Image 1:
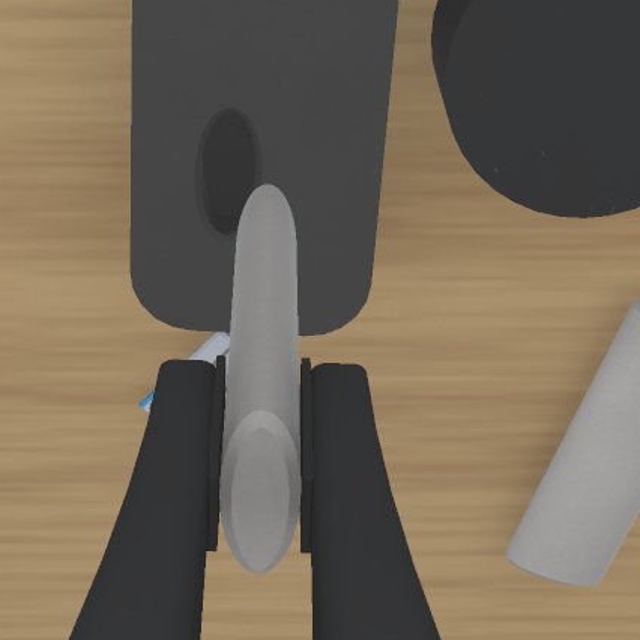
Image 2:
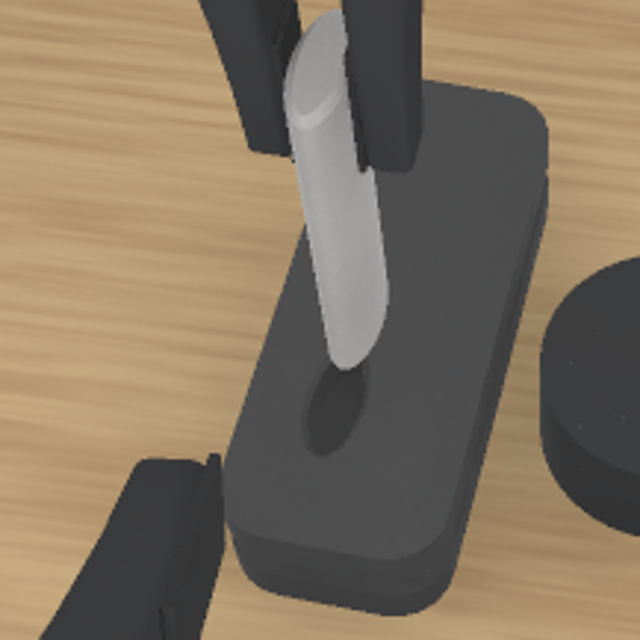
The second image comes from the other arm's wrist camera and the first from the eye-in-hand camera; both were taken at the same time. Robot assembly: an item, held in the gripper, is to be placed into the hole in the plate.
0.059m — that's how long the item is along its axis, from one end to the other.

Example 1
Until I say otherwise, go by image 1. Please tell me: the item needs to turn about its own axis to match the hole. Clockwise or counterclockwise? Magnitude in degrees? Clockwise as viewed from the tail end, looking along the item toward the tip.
2° clockwise

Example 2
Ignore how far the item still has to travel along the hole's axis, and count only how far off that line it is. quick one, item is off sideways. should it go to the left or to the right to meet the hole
to the left

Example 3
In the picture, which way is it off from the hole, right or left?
right

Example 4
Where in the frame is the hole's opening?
(228, 176)

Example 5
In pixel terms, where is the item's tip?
(266, 248)

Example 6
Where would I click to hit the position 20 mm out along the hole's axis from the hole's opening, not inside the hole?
(223, 232)

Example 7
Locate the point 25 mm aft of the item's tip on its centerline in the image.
(264, 337)

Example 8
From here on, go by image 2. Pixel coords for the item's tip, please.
(358, 318)

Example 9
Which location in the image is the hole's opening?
(335, 399)

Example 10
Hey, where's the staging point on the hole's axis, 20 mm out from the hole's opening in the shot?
(323, 334)

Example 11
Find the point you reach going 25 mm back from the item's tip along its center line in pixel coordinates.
(344, 221)

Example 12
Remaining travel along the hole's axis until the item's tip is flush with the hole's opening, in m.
0.0256 m

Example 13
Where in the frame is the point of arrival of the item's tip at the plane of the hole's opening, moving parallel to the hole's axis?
(371, 404)

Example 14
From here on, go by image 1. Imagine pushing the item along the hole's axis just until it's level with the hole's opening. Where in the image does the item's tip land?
(268, 176)
